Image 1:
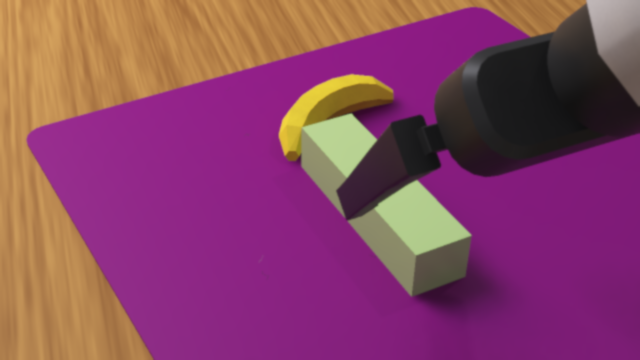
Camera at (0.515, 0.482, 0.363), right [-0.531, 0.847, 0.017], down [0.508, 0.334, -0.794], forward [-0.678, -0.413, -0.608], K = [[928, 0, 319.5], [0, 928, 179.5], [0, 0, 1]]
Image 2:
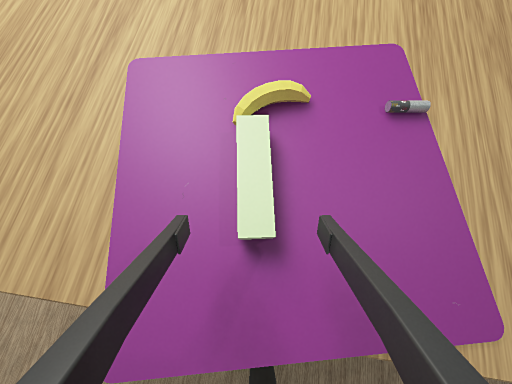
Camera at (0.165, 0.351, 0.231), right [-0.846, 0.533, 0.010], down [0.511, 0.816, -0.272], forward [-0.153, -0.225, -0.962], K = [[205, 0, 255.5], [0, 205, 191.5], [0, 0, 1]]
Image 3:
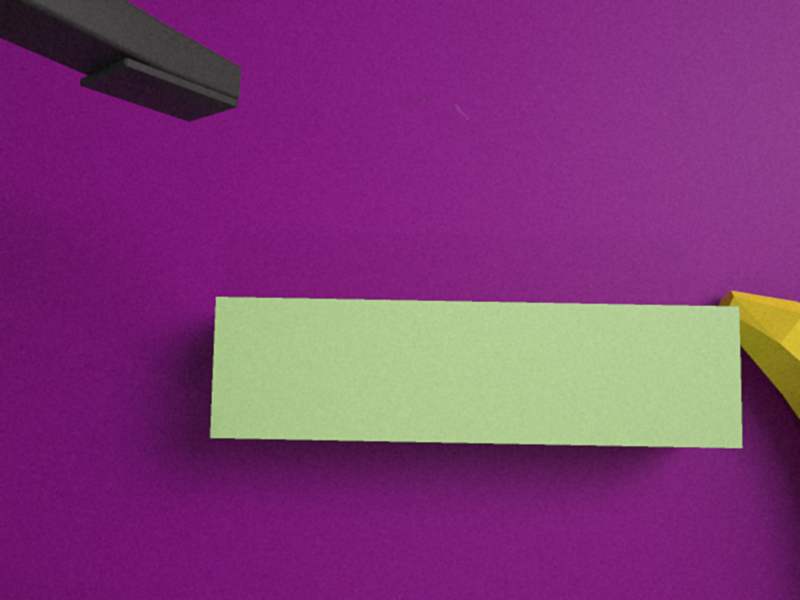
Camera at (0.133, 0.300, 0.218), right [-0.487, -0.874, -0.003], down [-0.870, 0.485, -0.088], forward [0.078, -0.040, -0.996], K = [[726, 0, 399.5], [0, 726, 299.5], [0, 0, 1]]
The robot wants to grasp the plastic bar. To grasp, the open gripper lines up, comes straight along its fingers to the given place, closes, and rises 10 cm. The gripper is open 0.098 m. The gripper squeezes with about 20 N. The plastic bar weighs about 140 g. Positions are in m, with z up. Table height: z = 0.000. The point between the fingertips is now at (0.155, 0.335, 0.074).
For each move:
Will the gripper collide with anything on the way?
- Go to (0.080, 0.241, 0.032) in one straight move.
No
